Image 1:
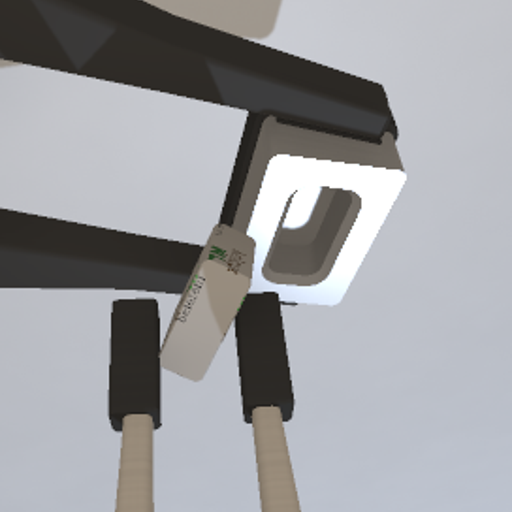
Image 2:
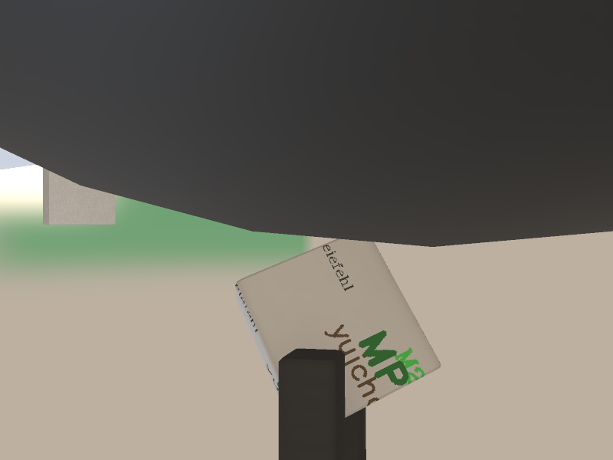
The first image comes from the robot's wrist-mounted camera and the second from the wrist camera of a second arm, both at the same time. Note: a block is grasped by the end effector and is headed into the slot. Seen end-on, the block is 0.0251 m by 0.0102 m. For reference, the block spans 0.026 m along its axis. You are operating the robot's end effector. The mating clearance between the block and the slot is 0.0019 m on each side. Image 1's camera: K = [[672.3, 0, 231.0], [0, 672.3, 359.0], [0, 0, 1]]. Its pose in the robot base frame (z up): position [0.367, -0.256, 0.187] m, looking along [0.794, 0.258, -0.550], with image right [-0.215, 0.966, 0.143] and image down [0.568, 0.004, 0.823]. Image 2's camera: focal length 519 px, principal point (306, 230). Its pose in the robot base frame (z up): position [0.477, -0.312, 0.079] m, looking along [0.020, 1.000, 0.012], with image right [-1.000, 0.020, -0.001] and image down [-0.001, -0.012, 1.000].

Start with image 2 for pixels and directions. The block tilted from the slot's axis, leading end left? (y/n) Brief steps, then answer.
Leading end at (300, 261)
20 mm back along its center line: (352, 367)
If it were straight, that would be at (300, 376)
The difference has a component of 51.2 px right
At about 5.9 px/mm, that's 51.2 / 5.9 = 8.7 mm
Its back end leans asin(8.7 / 20) = 26° that way, so its leading end points left
So: Yes
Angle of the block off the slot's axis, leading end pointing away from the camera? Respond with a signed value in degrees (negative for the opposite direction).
15
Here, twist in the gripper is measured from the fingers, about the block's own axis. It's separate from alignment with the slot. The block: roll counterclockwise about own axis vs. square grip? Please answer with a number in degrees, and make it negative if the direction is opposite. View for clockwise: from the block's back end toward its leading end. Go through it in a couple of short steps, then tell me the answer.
Across its leading end, its midline runs from (234, 289) to (361, 236)
Square in the fingers, that would run from (241, 295) to (362, 226)
So it's rolled about 27° clockwise
So: -27
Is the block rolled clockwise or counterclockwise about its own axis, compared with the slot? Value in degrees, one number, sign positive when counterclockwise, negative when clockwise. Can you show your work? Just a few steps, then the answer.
Across its leading end, its midline runs from (234, 289) to (361, 236)
Matched to the slot, that would run from (235, 293) to (363, 230)
So it's rolled about 13° clockwise
So: -13
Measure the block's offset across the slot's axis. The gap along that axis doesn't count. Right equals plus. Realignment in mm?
4.6 mm
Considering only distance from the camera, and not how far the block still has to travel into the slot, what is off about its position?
It is too close to the camera
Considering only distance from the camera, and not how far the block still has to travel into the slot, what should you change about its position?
Move it farther from the camera
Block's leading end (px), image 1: (214, 278)
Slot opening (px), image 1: (309, 240)
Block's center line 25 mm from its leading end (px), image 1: (202, 321)
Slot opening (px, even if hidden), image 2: (323, 211)
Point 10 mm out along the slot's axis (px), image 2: (324, 256)
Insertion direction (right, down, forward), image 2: [0.00, -1.00, 0.06]
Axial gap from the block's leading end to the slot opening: 11.1 mm
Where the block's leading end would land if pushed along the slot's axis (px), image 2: (300, 199)
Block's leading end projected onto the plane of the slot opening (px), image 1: (211, 243)
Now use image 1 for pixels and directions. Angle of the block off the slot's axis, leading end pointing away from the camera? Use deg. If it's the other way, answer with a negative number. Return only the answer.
29
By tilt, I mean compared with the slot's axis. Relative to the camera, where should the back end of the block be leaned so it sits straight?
Away from the camera
